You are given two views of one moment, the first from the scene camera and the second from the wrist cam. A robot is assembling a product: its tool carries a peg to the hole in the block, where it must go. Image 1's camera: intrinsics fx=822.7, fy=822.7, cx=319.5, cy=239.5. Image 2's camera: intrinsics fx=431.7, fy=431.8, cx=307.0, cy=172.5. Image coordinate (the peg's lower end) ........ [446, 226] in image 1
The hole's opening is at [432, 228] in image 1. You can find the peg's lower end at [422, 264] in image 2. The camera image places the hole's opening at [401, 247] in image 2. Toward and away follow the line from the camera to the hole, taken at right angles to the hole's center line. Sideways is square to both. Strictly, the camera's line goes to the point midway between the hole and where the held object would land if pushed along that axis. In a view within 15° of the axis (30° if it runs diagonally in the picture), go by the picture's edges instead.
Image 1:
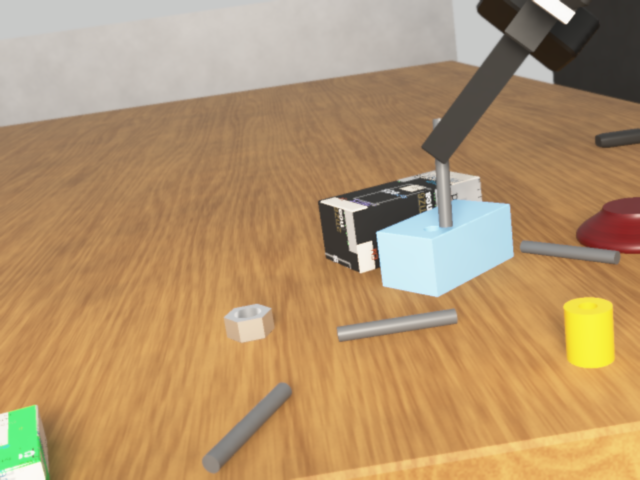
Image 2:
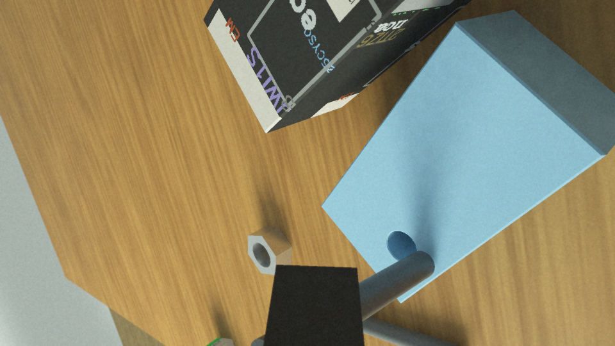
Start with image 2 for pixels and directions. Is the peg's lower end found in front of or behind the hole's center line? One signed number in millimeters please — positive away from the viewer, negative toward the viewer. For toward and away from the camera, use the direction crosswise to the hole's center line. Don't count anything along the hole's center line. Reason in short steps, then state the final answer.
Image 2: leading end at [422, 264], hole at [401, 247]
Image 1: leading end at [446, 226], hole at [432, 228]
Let g be the gap along the axis, d the offset away from image 2's camera, and s the offset downward in image 2
s ≈ 6.3 mm
In image 2 it looks -1.3 mm out along the axis: 0.7 g + 0.71 d - 0.03 s = -1.3
In image 1 it looks 0.2 mm out along the axis: 0.96 g - 0.21 d - 0.18 s = 0.2
Solving: g = 0.9 mm, d = -2.4 mm
Final answer: -2.4

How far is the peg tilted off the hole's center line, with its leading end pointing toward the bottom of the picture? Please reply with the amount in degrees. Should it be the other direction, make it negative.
+6

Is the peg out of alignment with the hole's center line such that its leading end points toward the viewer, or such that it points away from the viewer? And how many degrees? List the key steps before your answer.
If it were straight, the peg would be seen about 44° from end-on
It's seen about 34° from end-on
Its back end leans 44 - 34 = 10° toward the viewer, so its leading end points away from the viewer
Final answer: 10° away
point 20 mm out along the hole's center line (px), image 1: [428, 188]
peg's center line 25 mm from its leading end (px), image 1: [442, 175]
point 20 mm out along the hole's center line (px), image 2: [351, 285]
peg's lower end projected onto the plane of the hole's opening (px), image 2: [423, 262]
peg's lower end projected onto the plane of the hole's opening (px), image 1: [446, 228]

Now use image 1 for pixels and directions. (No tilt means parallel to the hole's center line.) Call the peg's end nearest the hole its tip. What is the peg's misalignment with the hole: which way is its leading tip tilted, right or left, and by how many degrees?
Left, 2 degrees

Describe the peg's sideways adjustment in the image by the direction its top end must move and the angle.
Left, 2°
